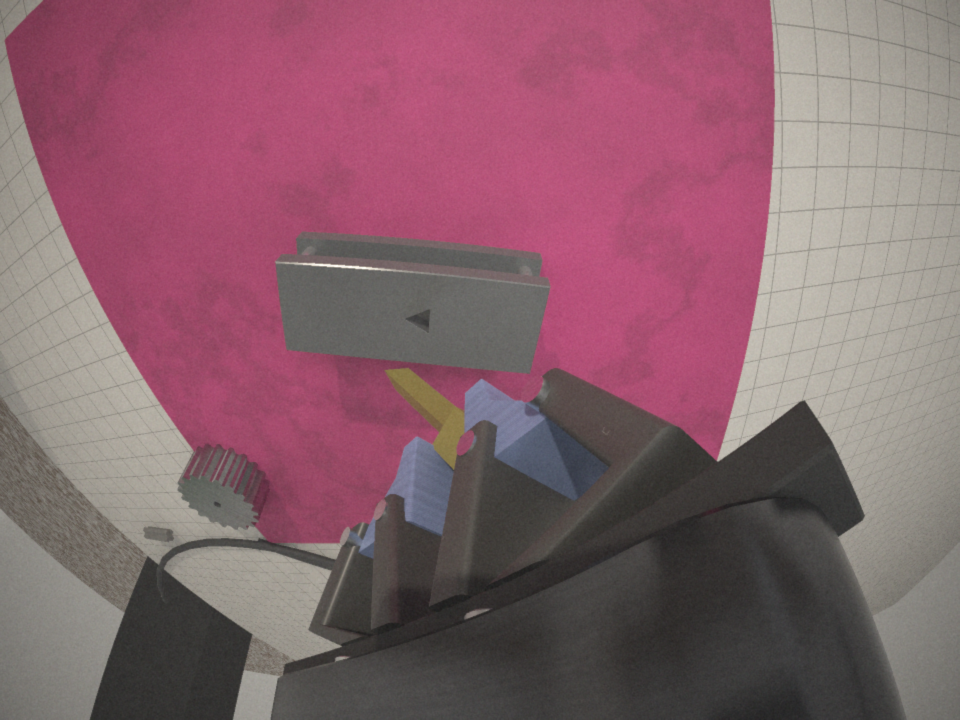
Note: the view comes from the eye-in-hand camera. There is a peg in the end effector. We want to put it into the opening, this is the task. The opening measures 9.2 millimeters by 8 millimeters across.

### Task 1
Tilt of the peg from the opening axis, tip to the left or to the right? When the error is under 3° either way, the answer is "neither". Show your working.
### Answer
Tip at (396, 376)
30 mm back along its center line: (438, 414)
If it were straight, that would be at (380, 449)
The difference has a component of 49.8 px to the right
At about 3.94 px/mm, that's 49.8 / 3.94 = 12.6 mm
Its rear end leans asin(12.6 / 30) = 25° that way, so its tip points to the left
Answer: Left
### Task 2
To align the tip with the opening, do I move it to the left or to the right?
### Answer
Right
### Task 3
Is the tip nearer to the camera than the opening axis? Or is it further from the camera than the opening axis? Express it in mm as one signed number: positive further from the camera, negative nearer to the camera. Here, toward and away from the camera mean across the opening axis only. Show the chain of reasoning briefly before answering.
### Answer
Tip at (396, 376), opening at (421, 320)
Gap along the axis ≈ 16.8 mm
Pushed straight in, it lands at (403, 344)
Its miss has a component of 27.1 px further from the camera
Scale that way ≈ 2.52 px/mm
Offset = 27.1 / 2.52 = 10.8 mm
Answer: 10.8
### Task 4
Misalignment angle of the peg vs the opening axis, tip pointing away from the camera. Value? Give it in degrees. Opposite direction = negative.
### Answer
24
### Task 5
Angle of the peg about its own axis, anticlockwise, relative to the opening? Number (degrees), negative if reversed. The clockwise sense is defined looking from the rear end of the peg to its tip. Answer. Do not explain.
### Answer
-34
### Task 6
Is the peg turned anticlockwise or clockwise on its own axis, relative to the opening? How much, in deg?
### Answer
34° clockwise
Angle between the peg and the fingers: 34°
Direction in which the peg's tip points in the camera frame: [-0.50, -0.30, 0.81]
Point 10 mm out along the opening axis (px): (417, 338)
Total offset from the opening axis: 11.5 mm
